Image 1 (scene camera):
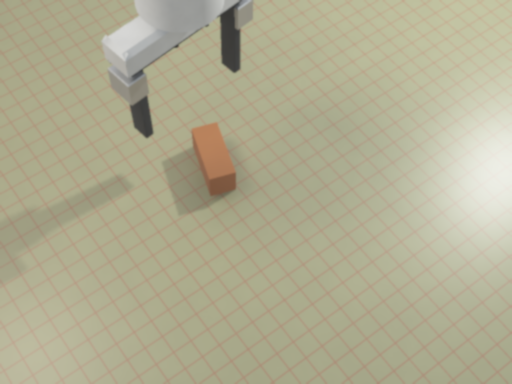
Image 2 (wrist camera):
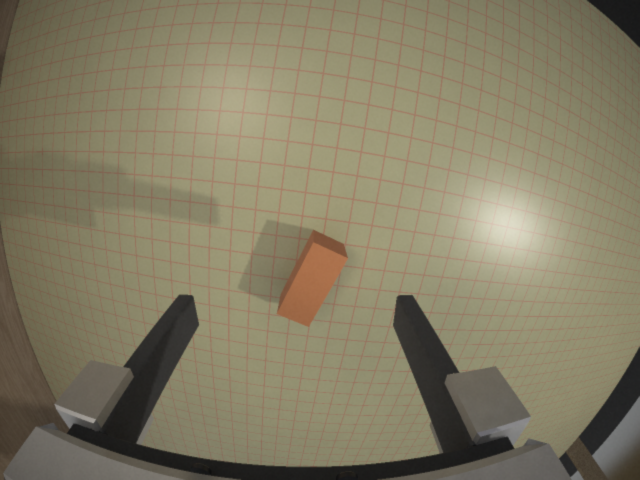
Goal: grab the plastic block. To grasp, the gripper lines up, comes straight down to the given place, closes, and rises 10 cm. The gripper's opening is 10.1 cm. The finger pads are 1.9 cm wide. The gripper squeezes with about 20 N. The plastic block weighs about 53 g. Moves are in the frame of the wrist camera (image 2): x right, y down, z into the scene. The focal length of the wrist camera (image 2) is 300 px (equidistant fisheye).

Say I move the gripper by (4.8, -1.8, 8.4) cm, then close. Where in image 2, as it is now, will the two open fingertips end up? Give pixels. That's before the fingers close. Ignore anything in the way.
(300, 263) and (427, 261)

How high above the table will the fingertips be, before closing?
2.0 cm

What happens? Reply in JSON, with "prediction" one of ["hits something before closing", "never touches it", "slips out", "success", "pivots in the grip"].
{"prediction": "hits something before closing"}

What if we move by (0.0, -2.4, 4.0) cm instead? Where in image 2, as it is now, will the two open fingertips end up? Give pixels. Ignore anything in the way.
(219, 258) and (379, 258)

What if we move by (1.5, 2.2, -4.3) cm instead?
(196, 389) and (452, 384)

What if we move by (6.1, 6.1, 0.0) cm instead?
(315, 418) and (482, 399)

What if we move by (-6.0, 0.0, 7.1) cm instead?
(164, 285) and (289, 289)
